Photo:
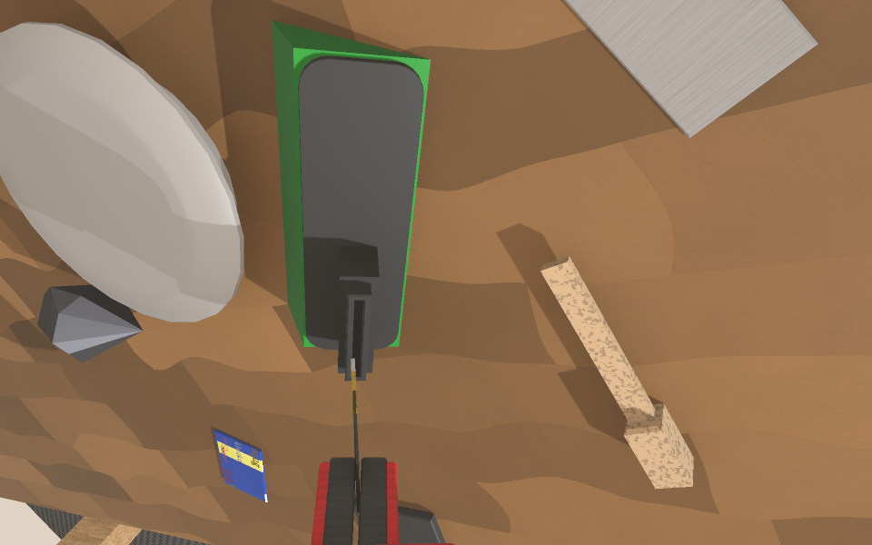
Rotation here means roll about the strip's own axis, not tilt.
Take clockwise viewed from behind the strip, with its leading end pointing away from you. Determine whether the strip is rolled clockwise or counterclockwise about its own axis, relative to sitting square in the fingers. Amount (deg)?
Counterclockwise, 2 degrees

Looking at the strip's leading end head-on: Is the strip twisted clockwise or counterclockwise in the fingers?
Clockwise

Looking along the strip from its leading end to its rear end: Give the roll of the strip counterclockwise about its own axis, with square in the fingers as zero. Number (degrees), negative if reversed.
-2
